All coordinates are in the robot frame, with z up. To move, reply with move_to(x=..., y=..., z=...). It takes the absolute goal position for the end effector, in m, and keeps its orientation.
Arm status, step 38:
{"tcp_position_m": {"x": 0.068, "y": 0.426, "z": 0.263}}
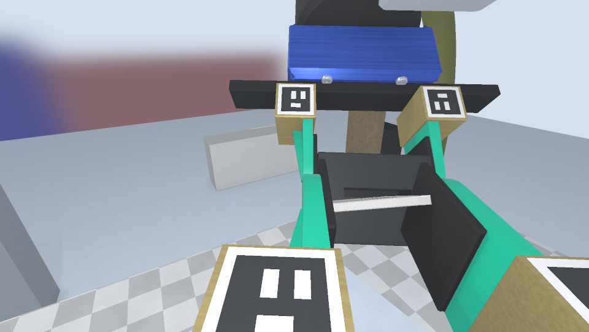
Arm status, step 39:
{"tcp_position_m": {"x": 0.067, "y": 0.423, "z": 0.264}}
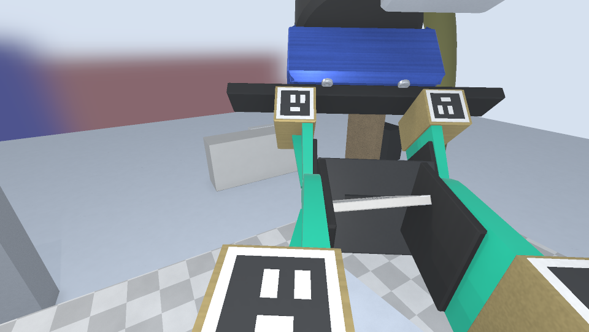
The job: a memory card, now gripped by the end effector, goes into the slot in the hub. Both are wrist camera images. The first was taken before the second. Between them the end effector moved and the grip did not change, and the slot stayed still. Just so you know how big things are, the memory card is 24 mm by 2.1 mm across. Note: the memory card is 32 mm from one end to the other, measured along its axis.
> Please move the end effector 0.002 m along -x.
move_to(x=0.065, y=0.423, z=0.264)
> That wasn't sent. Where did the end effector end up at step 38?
{"x": 0.068, "y": 0.426, "z": 0.263}
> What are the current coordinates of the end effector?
{"x": 0.067, "y": 0.423, "z": 0.264}
